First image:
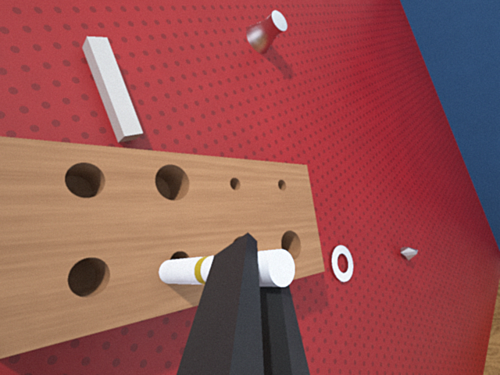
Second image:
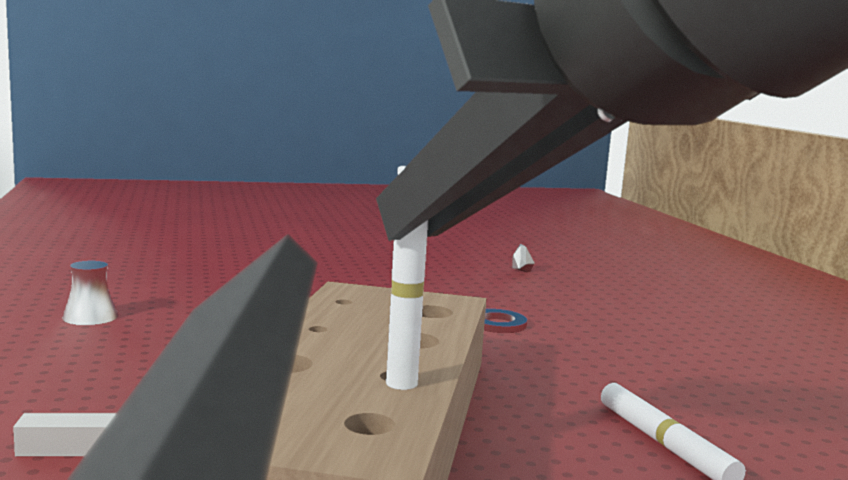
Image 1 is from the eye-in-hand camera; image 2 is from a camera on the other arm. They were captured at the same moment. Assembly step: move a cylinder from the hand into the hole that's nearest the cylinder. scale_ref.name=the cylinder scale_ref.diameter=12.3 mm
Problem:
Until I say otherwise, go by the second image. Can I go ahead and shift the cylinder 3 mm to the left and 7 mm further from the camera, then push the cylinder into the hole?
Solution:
Yes. It's already straight, so go ahead.
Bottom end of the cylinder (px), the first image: [169, 271]
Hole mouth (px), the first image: [180, 262]
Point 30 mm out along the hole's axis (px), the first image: [208, 260]
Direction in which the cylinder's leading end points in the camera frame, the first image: [-0.64, 0.22, 0.74]
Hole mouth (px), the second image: [395, 376]
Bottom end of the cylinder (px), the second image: [402, 383]
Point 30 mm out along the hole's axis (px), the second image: [399, 305]
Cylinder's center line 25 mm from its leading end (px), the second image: [405, 323]
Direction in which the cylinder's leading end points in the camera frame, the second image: [-0.06, 0.97, 0.22]
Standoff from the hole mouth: 0 mm
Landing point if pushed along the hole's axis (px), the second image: [402, 383]
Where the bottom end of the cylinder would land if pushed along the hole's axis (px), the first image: [169, 271]

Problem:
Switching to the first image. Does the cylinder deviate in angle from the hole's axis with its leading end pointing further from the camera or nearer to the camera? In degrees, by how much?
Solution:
0 degrees

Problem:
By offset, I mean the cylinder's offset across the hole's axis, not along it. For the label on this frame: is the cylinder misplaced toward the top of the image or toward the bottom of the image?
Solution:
Bottom

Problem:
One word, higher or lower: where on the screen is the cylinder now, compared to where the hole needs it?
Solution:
lower
